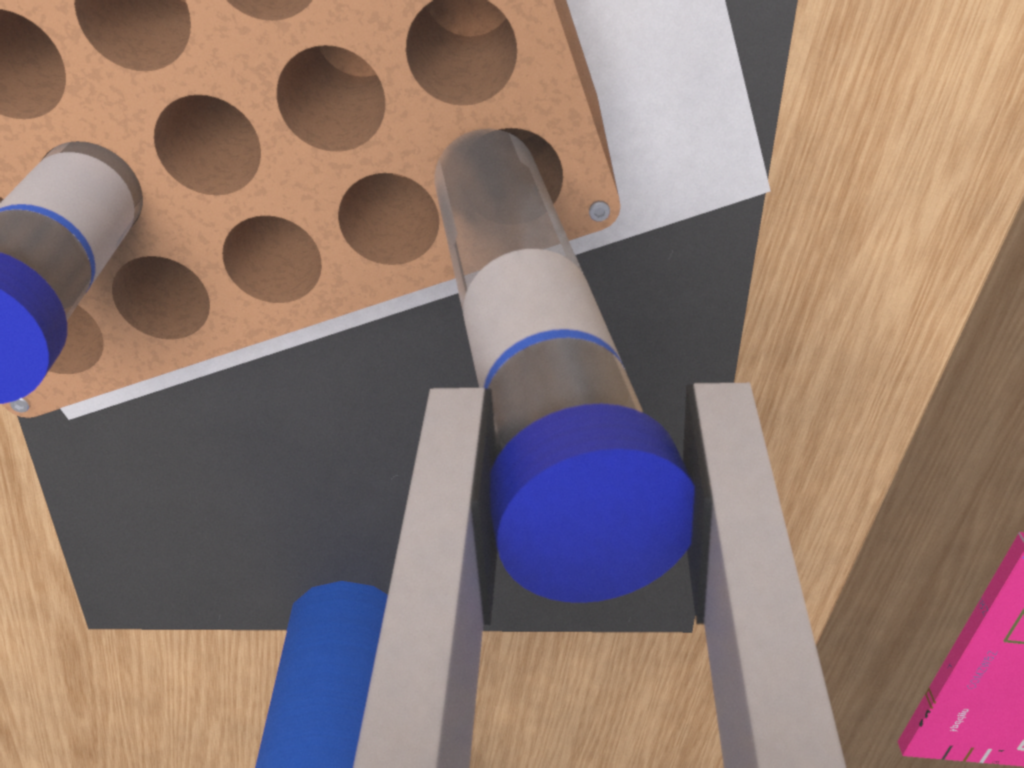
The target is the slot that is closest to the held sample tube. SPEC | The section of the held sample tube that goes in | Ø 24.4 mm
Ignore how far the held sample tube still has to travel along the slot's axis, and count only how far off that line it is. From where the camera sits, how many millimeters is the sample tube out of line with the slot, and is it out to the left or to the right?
6.4 mm, to the left
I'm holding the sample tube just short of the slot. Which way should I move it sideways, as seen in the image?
Right.
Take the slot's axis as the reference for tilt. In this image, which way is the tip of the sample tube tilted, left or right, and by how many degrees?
Left, 9 degrees
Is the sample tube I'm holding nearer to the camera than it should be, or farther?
It's nearer than it should be.
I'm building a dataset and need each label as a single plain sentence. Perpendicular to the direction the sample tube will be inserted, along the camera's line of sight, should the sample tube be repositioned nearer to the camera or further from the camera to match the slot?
It should be repositioned further from the camera.
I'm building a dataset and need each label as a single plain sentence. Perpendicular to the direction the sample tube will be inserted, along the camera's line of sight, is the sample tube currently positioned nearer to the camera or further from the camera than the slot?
It is positioned nearer to the camera.
